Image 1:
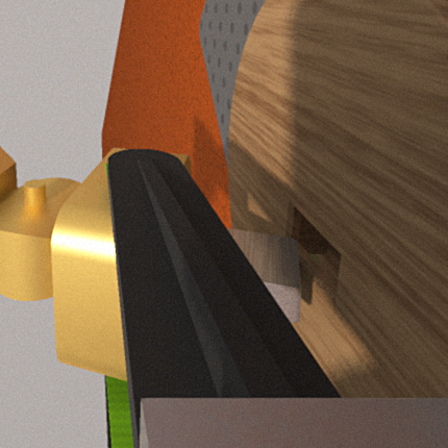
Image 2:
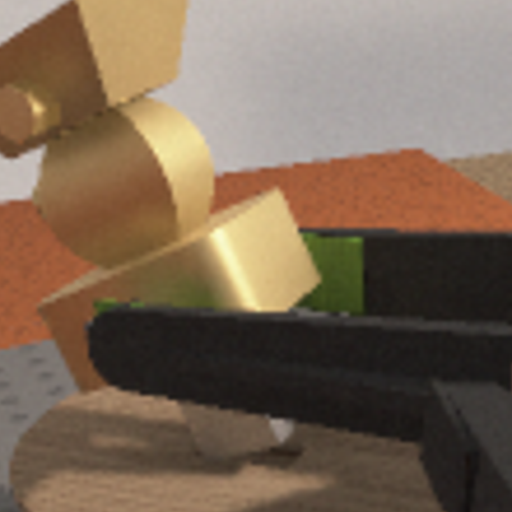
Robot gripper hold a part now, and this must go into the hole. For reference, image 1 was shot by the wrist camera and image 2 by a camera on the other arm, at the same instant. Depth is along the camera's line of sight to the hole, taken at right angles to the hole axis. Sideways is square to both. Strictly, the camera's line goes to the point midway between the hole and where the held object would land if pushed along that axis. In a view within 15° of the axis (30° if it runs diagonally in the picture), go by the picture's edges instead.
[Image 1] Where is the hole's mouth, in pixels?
(309, 248)
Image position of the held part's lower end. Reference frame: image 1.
(298, 277)
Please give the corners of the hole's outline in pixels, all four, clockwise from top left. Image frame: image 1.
(290, 205), (337, 256), (332, 299), (286, 241)
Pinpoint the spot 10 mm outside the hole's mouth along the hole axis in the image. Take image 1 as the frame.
(263, 248)
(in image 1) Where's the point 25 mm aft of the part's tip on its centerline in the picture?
(178, 256)
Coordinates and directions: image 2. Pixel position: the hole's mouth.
(247, 450)
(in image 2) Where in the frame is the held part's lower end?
(251, 446)
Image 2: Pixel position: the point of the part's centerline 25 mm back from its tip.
(199, 339)
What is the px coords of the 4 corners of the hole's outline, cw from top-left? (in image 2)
(194, 452), (215, 434), (302, 447), (282, 467)
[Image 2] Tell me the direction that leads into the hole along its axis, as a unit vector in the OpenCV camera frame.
[0.12, 0.92, 0.37]
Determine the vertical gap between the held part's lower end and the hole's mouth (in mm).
3.6
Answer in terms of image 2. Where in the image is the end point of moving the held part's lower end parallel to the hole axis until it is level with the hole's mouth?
(252, 462)
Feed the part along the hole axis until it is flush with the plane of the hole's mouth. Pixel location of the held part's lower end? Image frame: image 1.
(315, 277)
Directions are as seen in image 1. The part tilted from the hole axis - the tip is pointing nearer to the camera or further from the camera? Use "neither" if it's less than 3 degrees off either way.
Nearer
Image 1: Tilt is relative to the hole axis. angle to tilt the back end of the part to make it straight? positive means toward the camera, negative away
+19.5°
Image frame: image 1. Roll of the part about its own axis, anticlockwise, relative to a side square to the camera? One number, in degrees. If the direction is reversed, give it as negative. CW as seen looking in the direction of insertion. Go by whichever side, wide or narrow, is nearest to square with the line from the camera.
-31.9
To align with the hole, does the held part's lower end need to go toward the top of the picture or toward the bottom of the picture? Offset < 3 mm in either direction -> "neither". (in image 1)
Up
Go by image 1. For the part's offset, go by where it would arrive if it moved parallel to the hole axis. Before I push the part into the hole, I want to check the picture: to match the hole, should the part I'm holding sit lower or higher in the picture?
higher
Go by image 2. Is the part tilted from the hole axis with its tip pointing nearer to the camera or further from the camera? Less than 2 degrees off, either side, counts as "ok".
Nearer
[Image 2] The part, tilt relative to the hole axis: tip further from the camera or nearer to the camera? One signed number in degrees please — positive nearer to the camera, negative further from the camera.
9.3
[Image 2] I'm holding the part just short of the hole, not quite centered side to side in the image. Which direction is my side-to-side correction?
Leftward.
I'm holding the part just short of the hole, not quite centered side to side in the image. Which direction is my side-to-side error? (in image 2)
Rightward.
